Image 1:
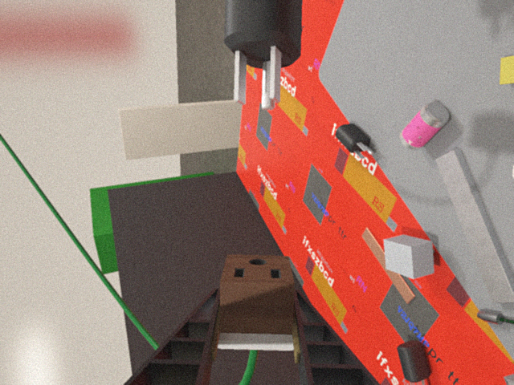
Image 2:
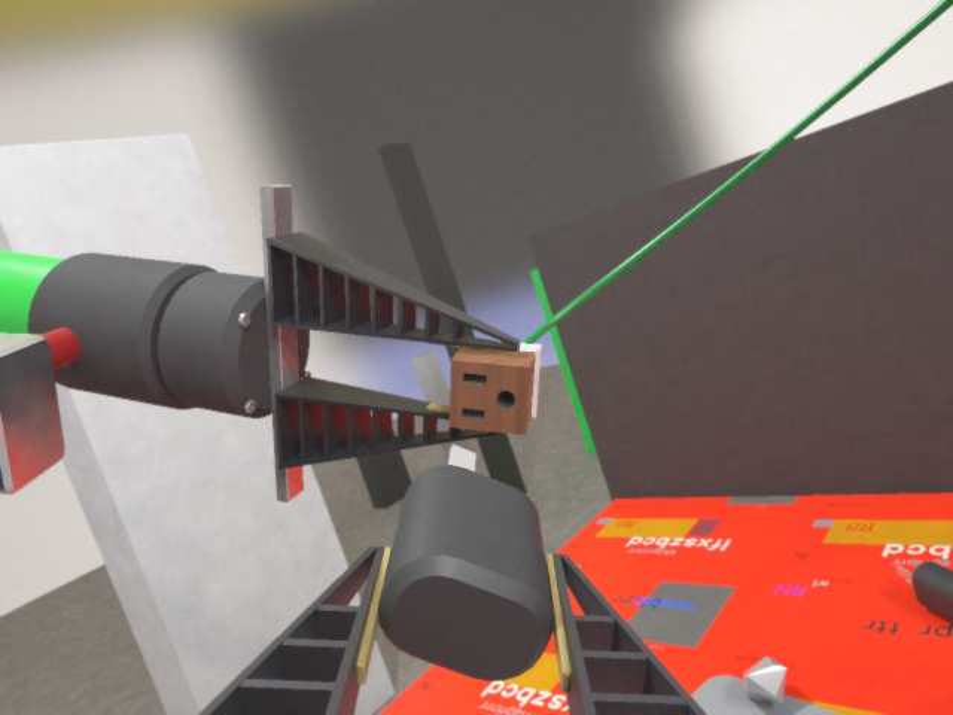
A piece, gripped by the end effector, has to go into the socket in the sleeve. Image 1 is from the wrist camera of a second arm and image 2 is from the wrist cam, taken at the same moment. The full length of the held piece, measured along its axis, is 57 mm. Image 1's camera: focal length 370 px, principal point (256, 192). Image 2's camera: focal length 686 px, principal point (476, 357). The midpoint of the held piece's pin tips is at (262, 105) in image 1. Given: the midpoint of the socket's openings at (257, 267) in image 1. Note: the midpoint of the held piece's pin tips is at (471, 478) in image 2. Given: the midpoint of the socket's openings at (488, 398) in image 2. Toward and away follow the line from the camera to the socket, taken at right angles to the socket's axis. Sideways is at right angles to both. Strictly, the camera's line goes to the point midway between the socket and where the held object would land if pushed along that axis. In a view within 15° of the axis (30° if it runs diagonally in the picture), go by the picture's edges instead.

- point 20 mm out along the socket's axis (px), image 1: (258, 213)
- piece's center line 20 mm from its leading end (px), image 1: (264, 48)
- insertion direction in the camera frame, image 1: [-0.02, 0.99, 0.17]
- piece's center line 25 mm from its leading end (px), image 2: (469, 531)
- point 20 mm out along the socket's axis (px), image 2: (478, 420)
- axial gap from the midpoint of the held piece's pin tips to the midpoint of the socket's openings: 58 mm
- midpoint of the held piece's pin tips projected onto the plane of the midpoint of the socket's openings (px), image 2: (503, 400)
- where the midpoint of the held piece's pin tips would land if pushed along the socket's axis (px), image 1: (258, 262)
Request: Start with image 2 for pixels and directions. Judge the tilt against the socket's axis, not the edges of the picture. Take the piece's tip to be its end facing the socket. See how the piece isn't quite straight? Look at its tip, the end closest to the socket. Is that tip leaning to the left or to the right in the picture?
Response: Left
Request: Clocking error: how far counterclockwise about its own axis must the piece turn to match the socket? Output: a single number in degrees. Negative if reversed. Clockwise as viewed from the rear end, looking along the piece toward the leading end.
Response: 21
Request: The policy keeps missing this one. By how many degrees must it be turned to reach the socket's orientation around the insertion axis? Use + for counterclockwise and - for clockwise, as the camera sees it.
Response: 21°
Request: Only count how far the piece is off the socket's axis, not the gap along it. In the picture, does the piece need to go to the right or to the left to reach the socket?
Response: It needs to go to the left.
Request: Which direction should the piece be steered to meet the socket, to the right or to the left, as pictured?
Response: It should be steered to the left.
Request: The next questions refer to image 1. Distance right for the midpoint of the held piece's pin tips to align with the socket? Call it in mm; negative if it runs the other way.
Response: 0
